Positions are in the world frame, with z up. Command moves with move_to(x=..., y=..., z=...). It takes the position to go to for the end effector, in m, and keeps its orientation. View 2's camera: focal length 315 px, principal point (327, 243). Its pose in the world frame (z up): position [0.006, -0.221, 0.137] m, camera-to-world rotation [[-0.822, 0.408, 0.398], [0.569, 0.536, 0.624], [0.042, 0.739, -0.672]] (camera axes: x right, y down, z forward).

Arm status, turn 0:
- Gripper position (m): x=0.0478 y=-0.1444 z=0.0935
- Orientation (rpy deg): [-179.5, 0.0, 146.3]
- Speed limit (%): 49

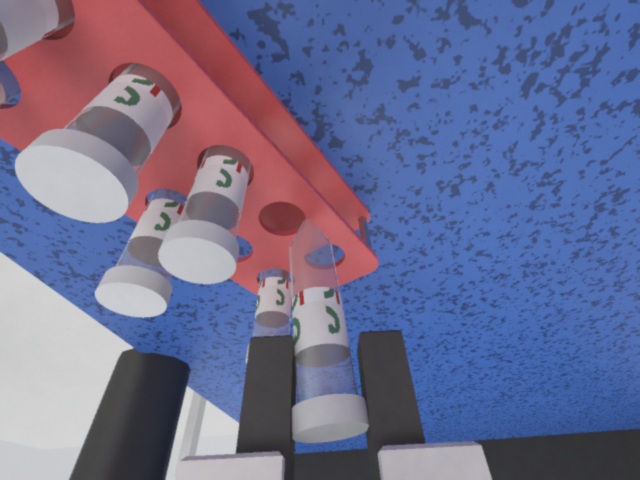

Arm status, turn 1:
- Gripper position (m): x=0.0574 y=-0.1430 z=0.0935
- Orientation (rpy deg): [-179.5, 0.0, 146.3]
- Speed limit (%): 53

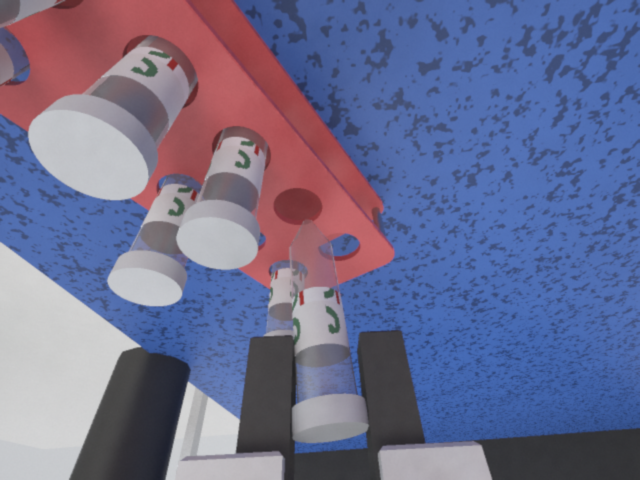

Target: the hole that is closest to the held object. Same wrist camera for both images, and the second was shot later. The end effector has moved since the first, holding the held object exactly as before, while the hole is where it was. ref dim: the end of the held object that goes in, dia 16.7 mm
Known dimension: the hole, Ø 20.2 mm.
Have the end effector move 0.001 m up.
move_to(x=0.0574, y=-0.1430, z=0.0945)

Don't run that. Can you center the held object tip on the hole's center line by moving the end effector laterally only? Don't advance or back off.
move_to(x=0.0568, y=-0.1505, z=0.0935)

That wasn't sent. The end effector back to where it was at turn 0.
move_to(x=0.0478, y=-0.1444, z=0.0935)
